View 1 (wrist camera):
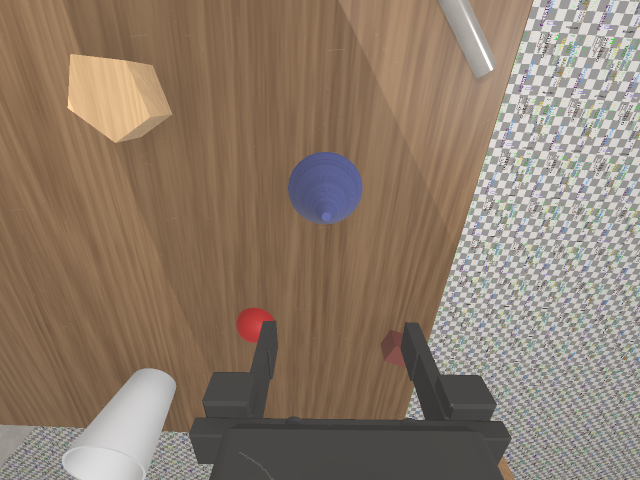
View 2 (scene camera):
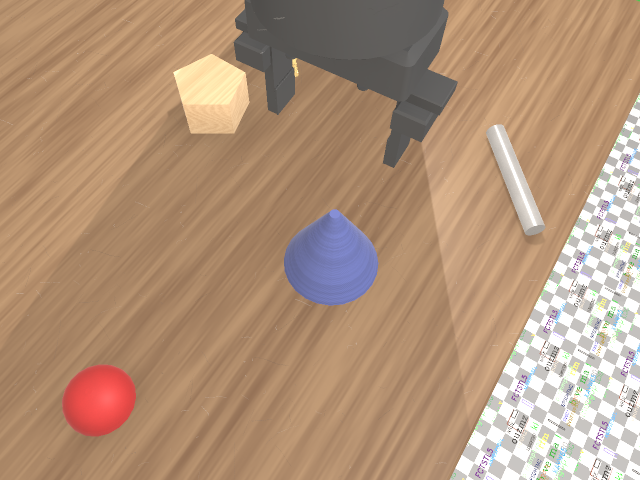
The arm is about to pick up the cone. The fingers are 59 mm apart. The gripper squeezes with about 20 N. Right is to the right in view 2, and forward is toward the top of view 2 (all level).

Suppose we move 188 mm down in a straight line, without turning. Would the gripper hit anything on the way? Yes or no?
Yes
